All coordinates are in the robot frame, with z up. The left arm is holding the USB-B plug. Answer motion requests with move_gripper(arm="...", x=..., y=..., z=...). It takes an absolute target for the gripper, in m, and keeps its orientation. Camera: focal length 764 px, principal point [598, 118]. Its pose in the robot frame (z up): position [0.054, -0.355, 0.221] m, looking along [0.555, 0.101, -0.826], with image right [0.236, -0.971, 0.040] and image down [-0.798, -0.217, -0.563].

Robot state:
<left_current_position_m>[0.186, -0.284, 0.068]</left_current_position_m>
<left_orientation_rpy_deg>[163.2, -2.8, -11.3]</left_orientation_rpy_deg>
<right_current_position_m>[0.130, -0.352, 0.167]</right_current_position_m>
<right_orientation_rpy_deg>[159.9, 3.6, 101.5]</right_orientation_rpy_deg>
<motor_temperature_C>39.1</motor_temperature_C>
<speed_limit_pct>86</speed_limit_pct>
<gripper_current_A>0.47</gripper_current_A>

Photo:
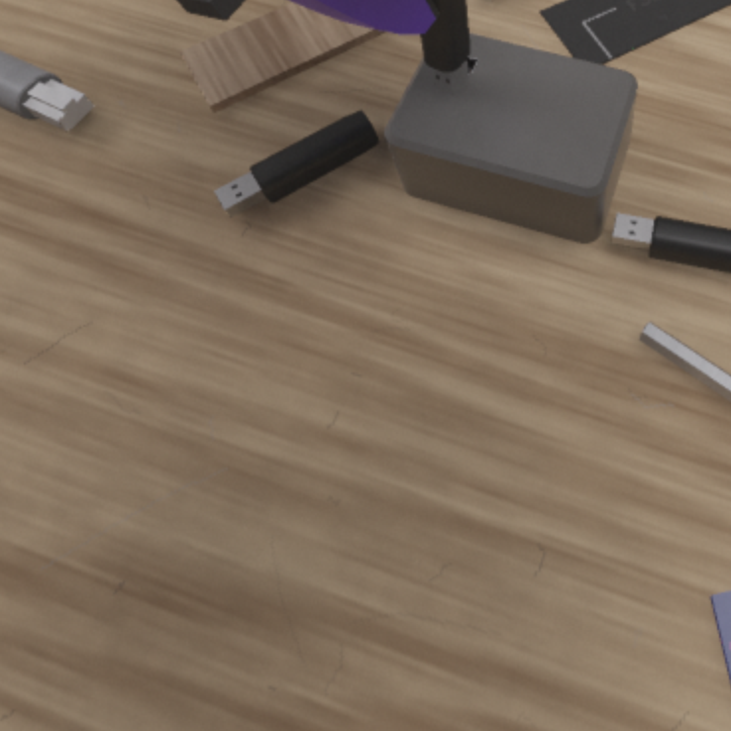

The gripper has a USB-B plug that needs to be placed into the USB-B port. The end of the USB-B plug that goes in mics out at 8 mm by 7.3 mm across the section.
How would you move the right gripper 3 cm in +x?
move_gripper(arm="right", x=0.160, y=-0.352, z=0.167)
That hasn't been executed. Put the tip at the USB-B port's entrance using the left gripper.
move_gripper(arm="left", x=0.194, y=-0.284, z=0.067)
